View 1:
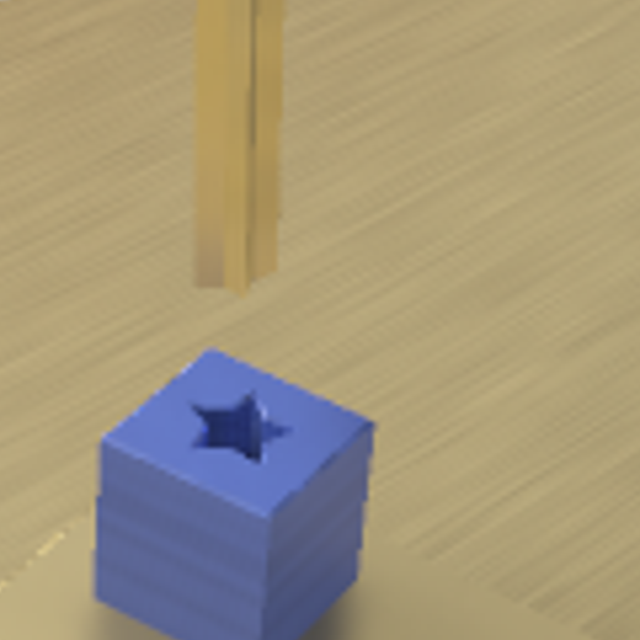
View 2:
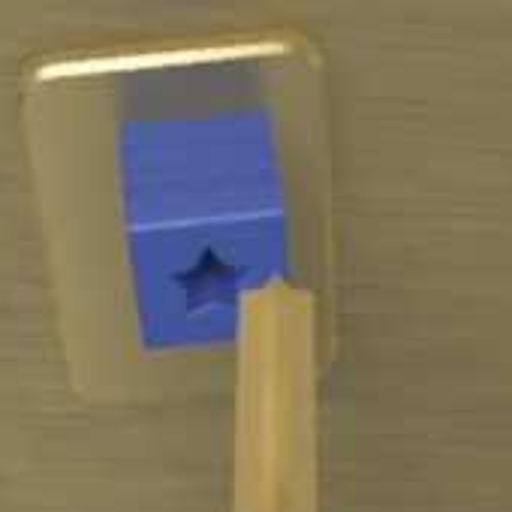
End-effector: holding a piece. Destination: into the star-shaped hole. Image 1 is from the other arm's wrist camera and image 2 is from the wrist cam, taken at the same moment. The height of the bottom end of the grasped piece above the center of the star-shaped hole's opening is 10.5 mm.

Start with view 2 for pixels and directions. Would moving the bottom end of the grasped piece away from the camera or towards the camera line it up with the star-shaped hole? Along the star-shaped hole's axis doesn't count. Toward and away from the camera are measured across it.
Away
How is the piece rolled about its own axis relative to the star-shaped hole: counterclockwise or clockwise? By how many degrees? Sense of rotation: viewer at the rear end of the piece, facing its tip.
Clockwise, 3 degrees
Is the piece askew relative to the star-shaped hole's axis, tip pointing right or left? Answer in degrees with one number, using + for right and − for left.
+6
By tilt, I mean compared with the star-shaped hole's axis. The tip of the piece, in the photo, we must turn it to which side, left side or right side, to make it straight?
left
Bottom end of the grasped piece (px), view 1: (231, 271)
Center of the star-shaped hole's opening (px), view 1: (239, 427)
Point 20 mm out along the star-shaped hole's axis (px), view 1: (255, 236)
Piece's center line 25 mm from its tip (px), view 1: (235, 38)
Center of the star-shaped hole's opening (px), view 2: (211, 284)
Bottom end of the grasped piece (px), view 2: (276, 301)
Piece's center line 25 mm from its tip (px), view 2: (275, 480)
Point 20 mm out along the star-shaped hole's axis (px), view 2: (227, 412)
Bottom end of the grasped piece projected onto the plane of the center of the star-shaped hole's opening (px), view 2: (266, 236)
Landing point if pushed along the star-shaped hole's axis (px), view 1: (224, 368)
